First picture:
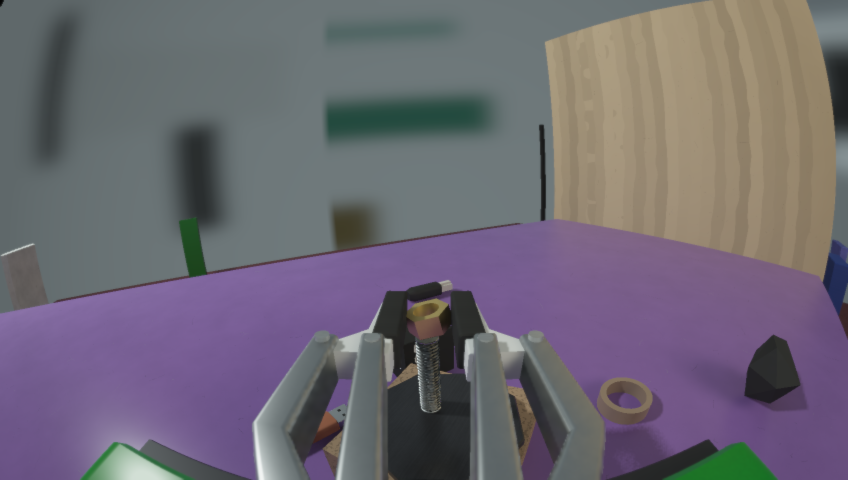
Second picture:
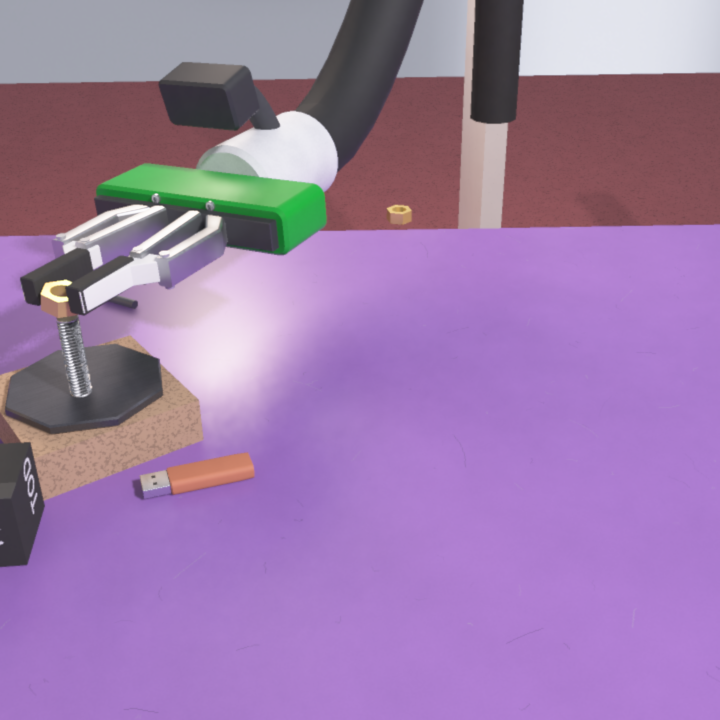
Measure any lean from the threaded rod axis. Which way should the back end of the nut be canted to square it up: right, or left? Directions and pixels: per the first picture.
It should be canted right.
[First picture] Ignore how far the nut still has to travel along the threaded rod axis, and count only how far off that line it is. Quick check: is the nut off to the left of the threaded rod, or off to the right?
It's off to the right.
